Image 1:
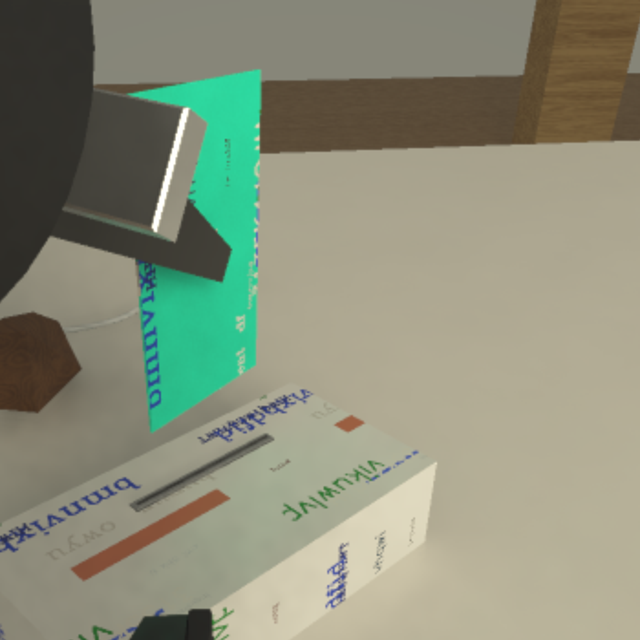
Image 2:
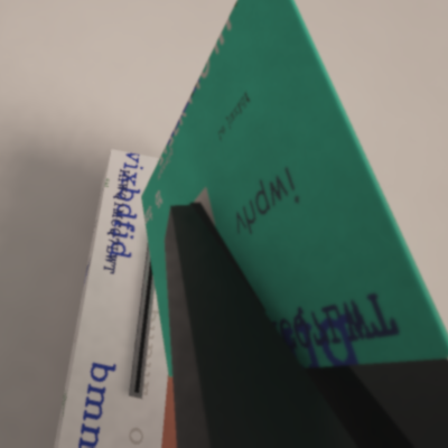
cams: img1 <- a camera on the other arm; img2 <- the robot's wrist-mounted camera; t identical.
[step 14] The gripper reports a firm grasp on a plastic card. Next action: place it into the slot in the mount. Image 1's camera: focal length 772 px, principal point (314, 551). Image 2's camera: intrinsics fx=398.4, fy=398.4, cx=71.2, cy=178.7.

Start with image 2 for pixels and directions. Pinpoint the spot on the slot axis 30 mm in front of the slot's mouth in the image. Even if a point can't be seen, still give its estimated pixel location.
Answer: (168, 294)

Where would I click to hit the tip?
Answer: (154, 277)

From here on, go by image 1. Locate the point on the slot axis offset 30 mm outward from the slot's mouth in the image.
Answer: (198, 388)

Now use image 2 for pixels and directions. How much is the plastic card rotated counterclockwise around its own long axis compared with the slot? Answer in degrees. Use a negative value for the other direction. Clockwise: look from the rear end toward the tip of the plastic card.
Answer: 14.6

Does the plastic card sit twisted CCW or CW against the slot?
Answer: It sits twisted 14.6° CCW.

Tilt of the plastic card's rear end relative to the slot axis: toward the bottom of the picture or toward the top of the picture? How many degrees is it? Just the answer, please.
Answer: Up, 3.5 deg

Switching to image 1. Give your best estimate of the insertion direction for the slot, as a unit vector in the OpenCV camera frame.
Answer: [-0.02, 0.74, 0.68]

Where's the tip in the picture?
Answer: (206, 396)

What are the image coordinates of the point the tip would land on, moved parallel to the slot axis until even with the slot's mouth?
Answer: (212, 457)

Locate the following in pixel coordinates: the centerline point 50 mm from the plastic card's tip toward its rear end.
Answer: (202, 233)

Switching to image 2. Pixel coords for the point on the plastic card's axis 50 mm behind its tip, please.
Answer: (215, 215)

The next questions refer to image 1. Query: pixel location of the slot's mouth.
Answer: (205, 468)

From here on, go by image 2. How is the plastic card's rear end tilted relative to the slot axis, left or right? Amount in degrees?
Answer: Right, 0.9 deg

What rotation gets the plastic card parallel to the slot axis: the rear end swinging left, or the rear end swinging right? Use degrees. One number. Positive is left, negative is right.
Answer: 0.9

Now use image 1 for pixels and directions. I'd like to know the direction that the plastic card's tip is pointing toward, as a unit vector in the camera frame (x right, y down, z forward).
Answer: [-0.06, 0.76, 0.64]

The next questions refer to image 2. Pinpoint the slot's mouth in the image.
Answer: (146, 306)

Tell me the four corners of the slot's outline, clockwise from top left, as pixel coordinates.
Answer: (153, 234), (157, 235), (139, 390), (134, 389)

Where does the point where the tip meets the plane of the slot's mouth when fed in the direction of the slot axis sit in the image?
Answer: (139, 289)

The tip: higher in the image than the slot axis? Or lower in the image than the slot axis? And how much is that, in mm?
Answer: Higher, 6 mm

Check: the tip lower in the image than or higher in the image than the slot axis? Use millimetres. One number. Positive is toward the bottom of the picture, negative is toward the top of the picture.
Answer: -6

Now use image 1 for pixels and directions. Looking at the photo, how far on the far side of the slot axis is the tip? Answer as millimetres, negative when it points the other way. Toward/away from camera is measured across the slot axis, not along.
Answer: 6

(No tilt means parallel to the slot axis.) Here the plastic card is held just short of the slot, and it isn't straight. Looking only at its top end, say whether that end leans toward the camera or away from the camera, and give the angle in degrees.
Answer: Away from the camera, 1.9°
